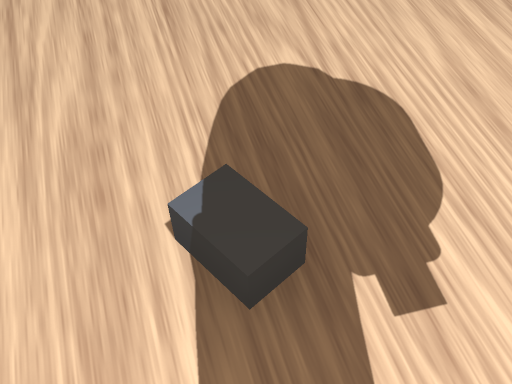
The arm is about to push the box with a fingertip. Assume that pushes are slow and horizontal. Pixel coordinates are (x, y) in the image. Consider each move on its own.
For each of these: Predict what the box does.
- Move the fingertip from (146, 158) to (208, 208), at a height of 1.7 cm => It slides along with almost no turn.
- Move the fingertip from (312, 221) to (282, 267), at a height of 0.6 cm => It slides, and turns clockwise by about 25° (seen from above).
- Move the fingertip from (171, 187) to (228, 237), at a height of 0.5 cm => It slides along with almost no turn.
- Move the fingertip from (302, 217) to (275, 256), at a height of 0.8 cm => It slides, and turns clockwise by about 25° (seen from above).
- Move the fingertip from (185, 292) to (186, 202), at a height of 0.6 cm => It slides, and turns clockwise by about 25° (seen from above).
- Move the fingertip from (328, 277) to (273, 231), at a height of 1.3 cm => It slides, and turns counterclockwise by about 20° (seen from above).
